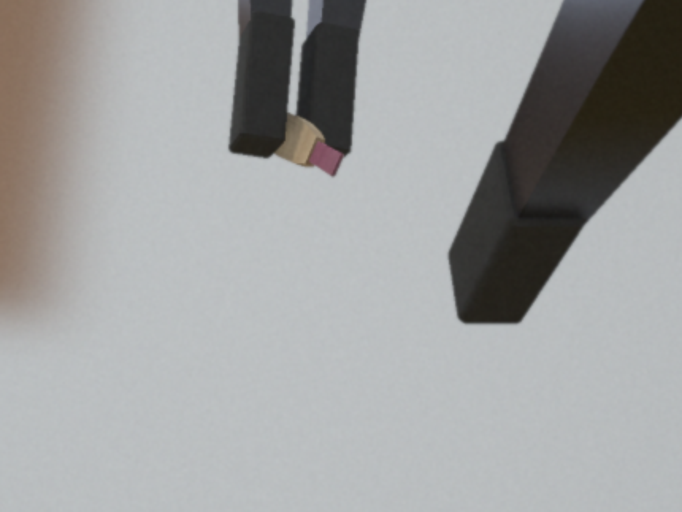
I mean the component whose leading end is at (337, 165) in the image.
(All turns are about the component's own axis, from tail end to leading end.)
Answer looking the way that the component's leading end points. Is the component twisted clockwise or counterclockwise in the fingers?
Counterclockwise
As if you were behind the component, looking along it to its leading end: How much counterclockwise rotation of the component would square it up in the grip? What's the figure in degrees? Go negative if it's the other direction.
-13
